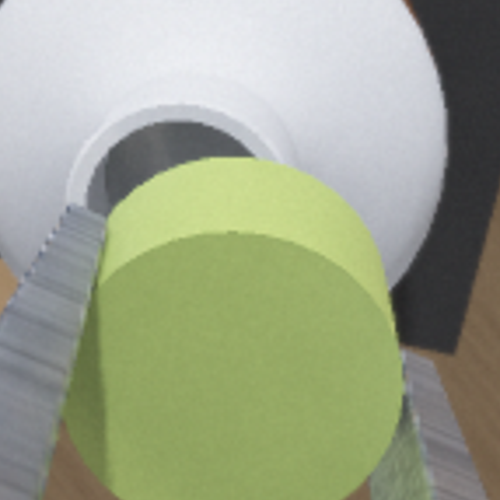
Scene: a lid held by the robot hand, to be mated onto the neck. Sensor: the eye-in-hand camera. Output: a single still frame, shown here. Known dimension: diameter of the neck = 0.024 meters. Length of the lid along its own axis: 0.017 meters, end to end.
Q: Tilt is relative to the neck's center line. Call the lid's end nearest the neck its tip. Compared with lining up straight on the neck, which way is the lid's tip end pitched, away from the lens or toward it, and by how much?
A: Toward the lens, 6°

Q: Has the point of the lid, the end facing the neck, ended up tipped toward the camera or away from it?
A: Toward the camera

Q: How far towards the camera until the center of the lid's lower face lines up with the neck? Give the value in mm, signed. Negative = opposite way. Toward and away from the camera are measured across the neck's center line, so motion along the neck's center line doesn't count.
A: 2

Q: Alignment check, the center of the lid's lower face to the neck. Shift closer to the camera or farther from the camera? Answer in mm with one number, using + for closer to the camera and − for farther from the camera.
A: 2

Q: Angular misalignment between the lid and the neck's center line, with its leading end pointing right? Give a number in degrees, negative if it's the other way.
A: -4

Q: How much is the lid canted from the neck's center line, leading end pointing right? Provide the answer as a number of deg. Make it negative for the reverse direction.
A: -4
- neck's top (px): [180, 214]
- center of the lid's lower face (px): [234, 298]
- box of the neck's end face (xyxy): [68, 104, 292, 319]
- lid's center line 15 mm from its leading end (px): [231, 376]
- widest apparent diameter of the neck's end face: 225 px
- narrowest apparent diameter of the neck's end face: 214 px
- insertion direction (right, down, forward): [0.04, -0.26, 0.97]
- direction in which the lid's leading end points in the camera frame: [-0.01, -0.36, 0.93]
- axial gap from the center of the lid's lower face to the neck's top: 16 mm
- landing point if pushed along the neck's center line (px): [243, 246]
